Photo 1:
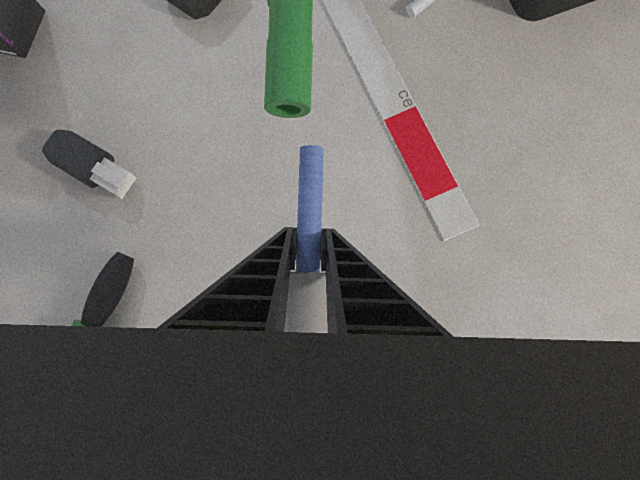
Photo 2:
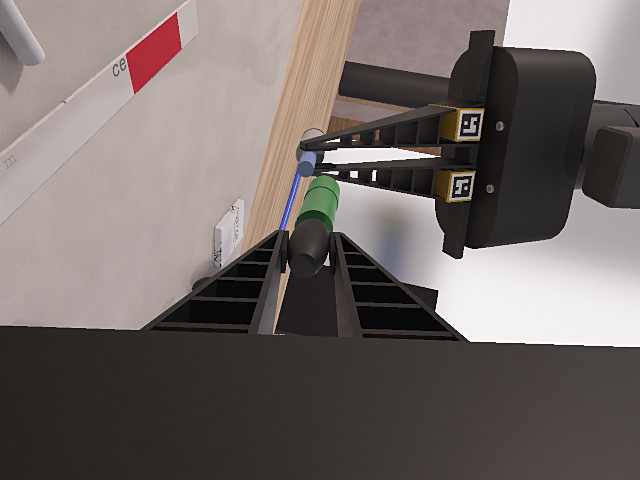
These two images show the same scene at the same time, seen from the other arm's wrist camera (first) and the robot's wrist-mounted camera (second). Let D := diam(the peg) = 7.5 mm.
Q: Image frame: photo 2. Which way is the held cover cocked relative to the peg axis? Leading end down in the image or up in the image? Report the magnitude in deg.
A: 0°
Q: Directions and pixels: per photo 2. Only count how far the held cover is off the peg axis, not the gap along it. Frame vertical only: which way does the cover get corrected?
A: Toward the top
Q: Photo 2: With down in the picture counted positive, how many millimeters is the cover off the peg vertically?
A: 8 mm
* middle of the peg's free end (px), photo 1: (311, 148)
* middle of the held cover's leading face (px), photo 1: (287, 109)
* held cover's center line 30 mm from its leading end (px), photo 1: (290, 14)
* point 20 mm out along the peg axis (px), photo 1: (313, 85)
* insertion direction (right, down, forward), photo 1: [-0.03, 1.00, -0.07]
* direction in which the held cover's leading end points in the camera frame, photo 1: [-0.03, 0.99, -0.11]
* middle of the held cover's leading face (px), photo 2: (324, 191)
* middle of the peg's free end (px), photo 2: (305, 169)
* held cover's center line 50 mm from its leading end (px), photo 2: (314, 226)
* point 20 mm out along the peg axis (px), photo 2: (302, 179)
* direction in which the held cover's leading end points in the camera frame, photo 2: [0.08, -0.34, 0.94]
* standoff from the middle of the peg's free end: 9 mm
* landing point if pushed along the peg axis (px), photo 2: (324, 186)
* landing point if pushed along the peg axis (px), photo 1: (286, 139)
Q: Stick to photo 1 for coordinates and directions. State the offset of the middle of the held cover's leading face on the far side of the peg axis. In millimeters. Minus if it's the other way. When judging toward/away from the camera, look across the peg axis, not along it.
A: -9
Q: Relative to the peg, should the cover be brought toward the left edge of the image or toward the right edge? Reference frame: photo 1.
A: It should be brought toward the right edge.
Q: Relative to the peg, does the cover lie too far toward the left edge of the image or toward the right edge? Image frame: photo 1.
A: It lies too far toward the left edge.
